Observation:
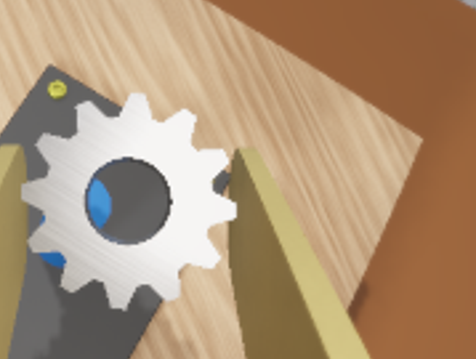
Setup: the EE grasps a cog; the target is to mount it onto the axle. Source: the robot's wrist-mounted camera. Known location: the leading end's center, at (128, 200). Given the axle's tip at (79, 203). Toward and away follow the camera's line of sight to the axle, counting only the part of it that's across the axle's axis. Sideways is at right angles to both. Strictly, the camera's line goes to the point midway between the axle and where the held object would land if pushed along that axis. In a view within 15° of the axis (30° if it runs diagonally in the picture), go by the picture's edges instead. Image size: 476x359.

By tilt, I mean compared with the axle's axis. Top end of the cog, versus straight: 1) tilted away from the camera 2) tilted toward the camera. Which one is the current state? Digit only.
2
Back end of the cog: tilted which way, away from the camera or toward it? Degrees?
Toward the camera, 20°
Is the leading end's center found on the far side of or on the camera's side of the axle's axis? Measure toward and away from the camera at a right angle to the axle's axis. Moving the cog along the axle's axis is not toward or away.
Camera's side
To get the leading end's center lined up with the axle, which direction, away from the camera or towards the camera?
Away
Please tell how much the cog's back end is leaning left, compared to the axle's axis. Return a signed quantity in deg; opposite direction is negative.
1
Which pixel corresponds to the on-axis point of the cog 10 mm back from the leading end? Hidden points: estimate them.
(128, 201)
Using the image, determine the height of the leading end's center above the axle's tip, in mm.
21
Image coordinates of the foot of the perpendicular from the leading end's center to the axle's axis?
(96, 168)
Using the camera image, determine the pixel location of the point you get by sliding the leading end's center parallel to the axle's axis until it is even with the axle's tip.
(107, 232)
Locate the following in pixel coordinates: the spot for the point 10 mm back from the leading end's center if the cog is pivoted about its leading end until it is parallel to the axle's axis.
(139, 182)
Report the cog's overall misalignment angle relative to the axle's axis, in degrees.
20
